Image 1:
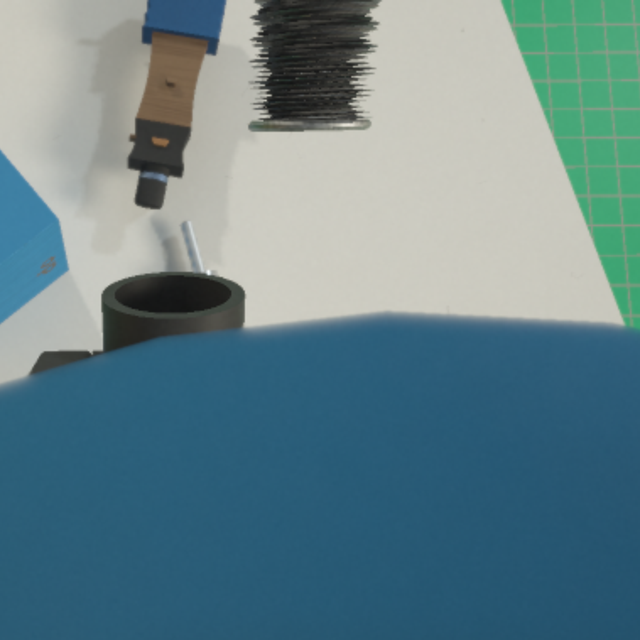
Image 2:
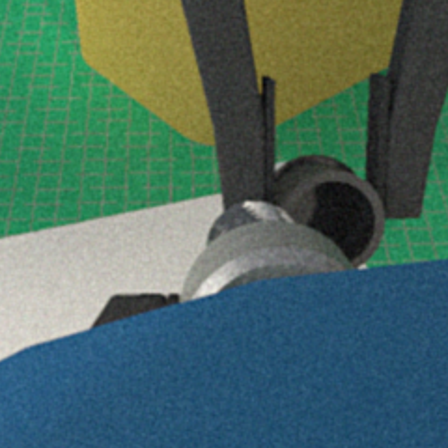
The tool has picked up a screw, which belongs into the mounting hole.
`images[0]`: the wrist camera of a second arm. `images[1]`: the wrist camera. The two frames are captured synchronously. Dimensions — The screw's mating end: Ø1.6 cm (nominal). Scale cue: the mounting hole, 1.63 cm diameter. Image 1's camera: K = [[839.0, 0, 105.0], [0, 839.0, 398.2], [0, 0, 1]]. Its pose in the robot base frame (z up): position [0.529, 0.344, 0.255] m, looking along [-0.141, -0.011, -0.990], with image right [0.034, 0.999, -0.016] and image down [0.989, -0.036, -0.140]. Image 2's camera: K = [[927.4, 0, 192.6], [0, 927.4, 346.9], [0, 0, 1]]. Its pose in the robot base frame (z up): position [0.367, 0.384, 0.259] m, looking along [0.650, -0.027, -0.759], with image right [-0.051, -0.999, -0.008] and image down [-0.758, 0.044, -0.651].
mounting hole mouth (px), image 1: [172, 293]
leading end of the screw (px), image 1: [308, 130]
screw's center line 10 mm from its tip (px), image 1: [312, 46]
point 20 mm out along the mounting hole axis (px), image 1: [172, 145]
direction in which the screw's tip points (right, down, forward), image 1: [0.02, 0.95, 0.31]
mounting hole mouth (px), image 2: [332, 224]
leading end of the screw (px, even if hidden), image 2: [251, 245]
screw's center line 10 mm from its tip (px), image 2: [257, 264]
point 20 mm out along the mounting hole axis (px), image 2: [354, 240]
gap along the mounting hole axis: 21.3 mm
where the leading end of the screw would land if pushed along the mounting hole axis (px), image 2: [240, 227]
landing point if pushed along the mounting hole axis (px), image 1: [298, 288]

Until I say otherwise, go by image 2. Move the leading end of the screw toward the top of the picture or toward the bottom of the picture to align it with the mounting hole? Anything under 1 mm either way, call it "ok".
ok

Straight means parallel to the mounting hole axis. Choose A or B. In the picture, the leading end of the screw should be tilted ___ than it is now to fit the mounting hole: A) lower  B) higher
A

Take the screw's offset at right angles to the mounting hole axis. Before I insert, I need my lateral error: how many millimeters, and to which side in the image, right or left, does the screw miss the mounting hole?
17.4 mm, left

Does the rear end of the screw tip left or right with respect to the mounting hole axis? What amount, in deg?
1° left
